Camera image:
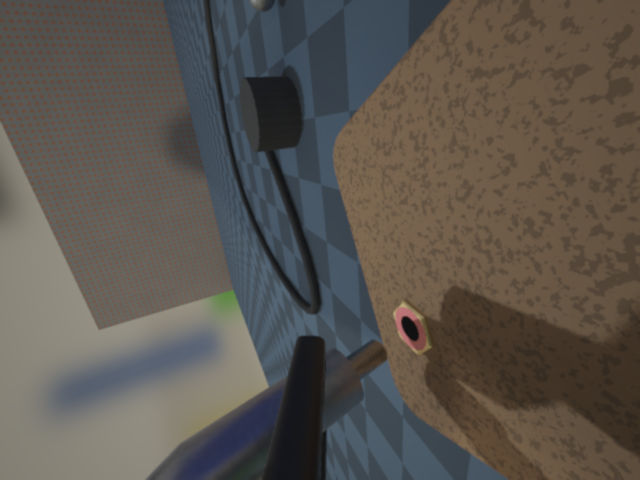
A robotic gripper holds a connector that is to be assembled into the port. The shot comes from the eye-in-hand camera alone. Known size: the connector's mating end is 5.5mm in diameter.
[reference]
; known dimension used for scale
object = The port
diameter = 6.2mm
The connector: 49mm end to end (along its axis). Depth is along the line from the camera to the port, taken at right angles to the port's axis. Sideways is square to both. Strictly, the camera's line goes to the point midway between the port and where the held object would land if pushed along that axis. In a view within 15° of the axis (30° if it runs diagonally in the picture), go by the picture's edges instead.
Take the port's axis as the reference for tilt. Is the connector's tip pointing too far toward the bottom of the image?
No
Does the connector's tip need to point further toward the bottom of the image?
Yes
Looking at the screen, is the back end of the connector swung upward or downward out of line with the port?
downward
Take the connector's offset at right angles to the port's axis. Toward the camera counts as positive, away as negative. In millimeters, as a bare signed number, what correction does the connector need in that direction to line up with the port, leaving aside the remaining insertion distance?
2.6
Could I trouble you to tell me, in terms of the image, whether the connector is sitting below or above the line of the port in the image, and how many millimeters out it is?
Below, 1.4 mm
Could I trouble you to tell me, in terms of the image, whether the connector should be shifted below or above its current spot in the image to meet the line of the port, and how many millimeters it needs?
Above, 1.4 mm
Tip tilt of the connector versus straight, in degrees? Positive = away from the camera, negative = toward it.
+5°
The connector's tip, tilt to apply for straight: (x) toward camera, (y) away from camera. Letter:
x
